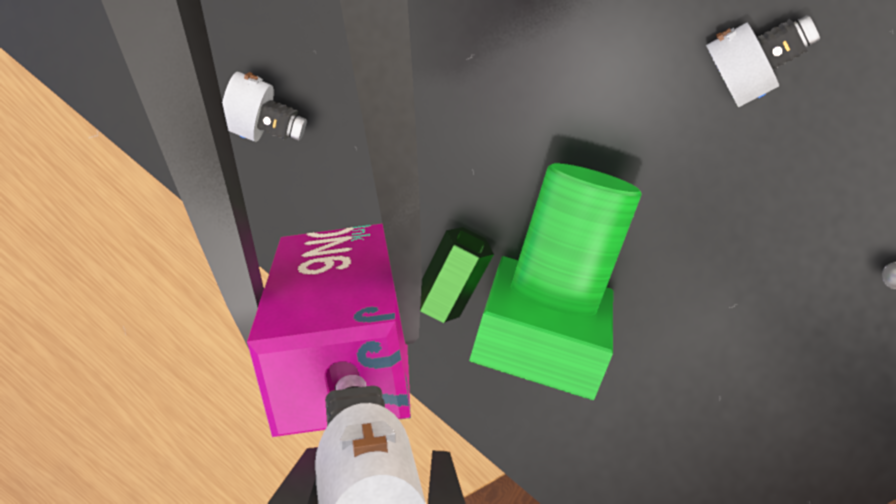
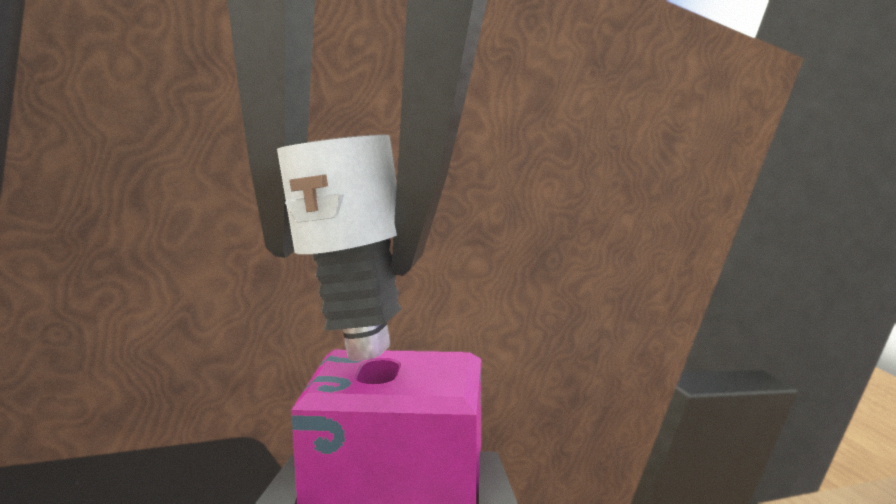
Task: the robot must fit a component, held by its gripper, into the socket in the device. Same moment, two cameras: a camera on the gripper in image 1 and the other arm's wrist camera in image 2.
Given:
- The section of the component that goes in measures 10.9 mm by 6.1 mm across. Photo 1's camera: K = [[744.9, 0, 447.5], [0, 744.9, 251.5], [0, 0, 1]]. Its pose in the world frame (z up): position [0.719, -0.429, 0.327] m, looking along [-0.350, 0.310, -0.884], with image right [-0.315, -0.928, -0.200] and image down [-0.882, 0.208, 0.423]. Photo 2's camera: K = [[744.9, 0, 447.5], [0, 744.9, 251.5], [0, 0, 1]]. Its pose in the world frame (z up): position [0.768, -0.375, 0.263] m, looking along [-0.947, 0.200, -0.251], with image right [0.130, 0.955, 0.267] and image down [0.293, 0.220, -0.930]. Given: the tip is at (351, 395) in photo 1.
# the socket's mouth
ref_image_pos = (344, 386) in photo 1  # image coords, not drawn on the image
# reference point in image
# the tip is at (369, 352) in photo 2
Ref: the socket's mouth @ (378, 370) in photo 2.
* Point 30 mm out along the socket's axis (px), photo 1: (335, 487)
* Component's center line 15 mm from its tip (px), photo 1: (360, 446)
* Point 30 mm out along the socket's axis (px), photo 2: (373, 202)
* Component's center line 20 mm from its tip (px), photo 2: (351, 240)
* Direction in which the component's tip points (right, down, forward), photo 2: [0.14, 0.98, 0.13]
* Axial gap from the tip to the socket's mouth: 3.3 mm
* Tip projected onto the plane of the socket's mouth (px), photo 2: (370, 369)
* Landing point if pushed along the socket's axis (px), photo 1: (352, 385)
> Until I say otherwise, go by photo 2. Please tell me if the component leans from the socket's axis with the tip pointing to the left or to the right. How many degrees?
7° right
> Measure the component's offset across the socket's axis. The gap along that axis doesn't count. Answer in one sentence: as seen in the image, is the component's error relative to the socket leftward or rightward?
Its error is leftward.
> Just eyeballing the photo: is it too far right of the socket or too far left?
It's too far left.
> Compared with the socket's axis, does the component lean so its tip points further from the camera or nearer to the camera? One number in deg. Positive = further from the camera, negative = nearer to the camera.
-7
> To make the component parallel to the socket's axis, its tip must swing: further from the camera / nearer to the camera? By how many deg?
7° further
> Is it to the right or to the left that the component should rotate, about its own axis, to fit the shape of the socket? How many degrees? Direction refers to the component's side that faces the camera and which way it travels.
7° right
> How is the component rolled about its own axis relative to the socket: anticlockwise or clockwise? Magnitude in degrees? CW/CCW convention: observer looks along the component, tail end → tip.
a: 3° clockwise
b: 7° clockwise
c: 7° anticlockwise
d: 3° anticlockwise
b
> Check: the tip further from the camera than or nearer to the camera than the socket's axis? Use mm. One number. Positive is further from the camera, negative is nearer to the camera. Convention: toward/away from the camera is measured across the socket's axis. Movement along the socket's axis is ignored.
0.5
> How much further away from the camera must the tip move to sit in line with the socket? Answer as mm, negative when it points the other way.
-0.5
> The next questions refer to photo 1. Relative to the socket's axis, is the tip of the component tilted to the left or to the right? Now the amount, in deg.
9° left
